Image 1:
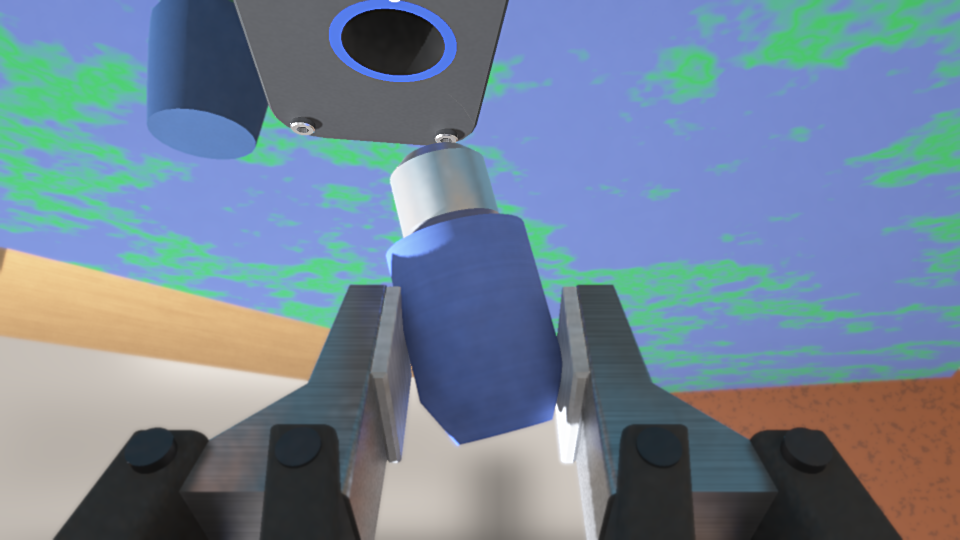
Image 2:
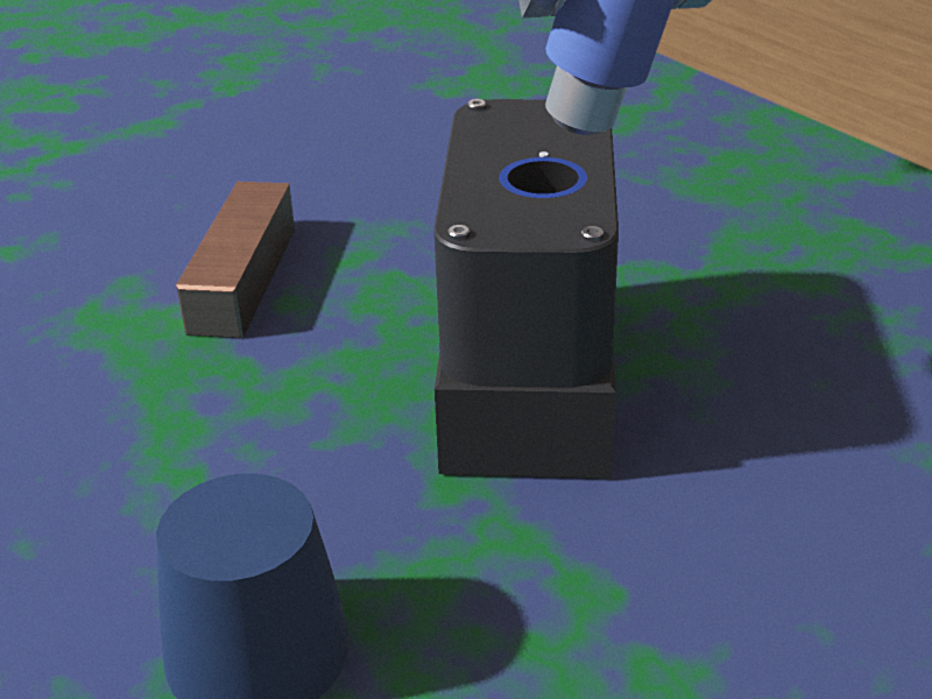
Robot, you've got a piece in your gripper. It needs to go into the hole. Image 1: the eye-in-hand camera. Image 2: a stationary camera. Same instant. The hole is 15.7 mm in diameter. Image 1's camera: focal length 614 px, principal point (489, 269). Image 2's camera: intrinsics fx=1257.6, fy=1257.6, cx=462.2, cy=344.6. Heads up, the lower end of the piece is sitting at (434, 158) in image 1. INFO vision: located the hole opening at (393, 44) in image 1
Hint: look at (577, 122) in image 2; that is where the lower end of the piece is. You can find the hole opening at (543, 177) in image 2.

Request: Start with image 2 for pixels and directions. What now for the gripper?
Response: Swing the piece's back end 15° left, pivoting on its tip. Shift the piece 7.1 mm left and 5.8 mm away from the camera. Then guide it straight in.
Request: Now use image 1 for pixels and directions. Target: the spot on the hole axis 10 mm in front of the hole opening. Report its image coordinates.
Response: (390, 101)
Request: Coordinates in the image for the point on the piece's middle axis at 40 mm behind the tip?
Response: (500, 413)
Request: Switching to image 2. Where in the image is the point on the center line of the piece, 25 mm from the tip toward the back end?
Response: (613, 11)
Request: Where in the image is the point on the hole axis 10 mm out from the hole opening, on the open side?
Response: (543, 135)
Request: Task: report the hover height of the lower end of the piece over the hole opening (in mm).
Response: 15.8 mm
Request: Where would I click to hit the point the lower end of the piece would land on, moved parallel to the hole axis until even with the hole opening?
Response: (575, 190)
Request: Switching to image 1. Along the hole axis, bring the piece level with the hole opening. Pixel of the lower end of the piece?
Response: (436, 71)
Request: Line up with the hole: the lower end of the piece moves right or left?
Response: Left
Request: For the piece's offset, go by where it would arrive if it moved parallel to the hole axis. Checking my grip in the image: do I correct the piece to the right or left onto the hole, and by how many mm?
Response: Left, 7.0 mm
